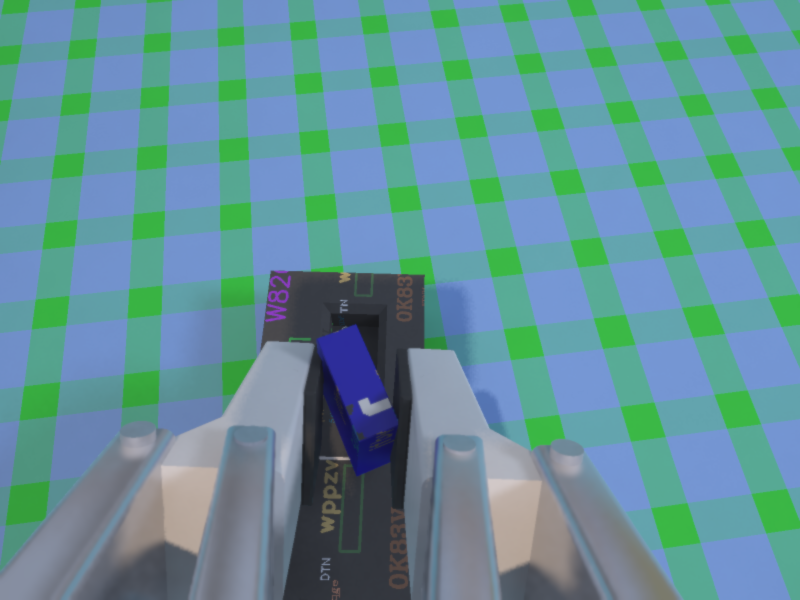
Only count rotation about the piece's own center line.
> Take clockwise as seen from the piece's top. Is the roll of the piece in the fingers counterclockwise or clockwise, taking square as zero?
Counterclockwise

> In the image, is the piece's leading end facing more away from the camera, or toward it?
Away
